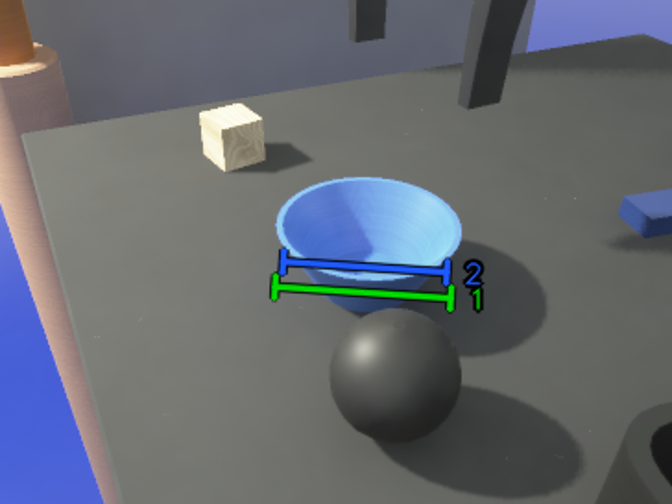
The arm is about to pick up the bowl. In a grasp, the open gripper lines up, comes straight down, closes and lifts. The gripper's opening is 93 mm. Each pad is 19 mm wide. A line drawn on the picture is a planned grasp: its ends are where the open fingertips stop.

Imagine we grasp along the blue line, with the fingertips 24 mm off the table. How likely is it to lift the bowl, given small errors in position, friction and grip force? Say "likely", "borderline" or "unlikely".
unlikely
